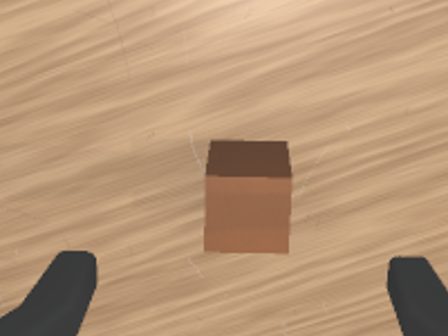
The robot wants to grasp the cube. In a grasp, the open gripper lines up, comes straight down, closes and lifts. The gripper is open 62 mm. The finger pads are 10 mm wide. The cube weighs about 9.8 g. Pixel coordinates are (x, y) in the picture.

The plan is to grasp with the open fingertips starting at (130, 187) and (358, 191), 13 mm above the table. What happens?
It's held firmly, and lifts cleanly.
